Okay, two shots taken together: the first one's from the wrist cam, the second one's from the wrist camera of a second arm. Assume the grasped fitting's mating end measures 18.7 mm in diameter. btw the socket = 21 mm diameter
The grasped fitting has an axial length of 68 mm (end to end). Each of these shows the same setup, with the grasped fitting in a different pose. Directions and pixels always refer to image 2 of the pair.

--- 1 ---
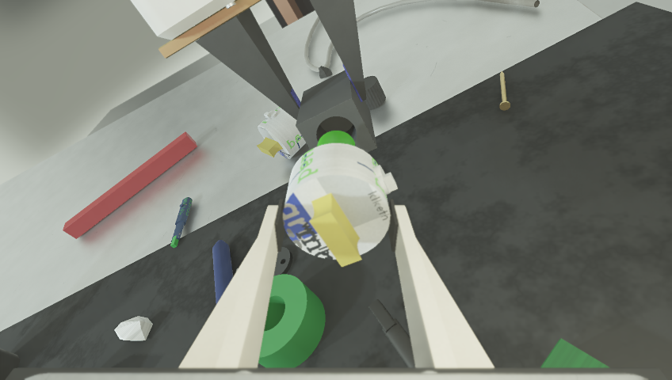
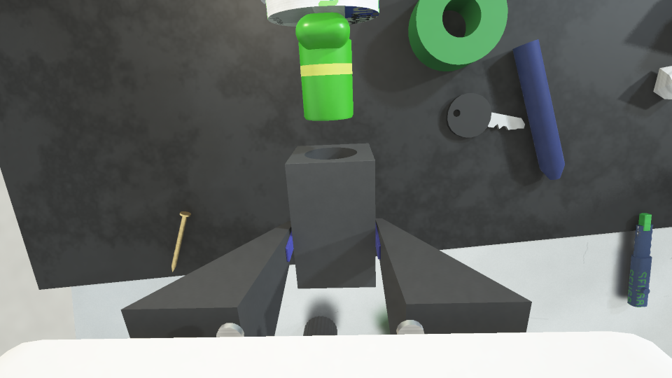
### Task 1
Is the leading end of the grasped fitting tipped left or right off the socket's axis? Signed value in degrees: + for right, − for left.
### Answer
0

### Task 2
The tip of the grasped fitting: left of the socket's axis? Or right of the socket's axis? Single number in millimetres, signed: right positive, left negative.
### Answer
0

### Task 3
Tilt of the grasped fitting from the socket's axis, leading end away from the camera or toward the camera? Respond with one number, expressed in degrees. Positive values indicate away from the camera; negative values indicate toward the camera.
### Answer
0

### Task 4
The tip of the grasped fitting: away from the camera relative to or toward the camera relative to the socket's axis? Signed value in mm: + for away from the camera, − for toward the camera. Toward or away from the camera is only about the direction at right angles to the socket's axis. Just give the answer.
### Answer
0
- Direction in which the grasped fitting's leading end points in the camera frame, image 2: [0.05, 0.94, 0.33]

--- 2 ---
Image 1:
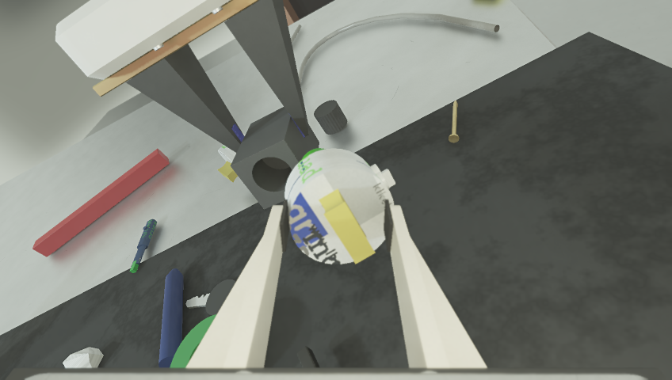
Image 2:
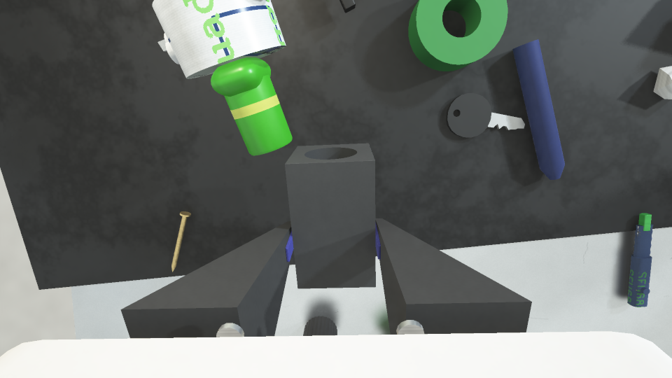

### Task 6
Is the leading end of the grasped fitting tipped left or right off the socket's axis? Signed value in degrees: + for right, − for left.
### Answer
15

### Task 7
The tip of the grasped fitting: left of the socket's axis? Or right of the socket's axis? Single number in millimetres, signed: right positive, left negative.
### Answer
-24

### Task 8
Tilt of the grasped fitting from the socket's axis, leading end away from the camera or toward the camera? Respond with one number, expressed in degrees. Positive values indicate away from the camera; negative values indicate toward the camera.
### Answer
1

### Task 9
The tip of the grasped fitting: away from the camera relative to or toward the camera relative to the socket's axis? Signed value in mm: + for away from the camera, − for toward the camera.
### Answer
9
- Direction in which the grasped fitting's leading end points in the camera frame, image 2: [0.30, 0.88, 0.37]
